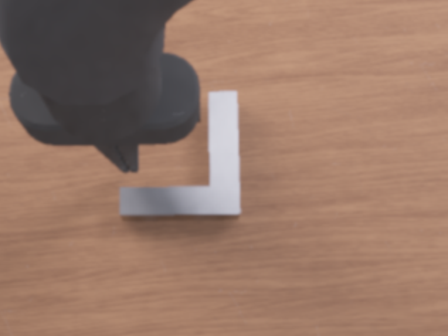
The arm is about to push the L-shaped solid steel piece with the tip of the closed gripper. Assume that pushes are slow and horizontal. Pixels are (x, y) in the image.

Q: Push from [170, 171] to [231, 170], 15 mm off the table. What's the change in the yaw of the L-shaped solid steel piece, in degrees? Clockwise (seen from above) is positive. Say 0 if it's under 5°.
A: 0

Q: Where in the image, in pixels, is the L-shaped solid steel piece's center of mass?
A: [200, 175]
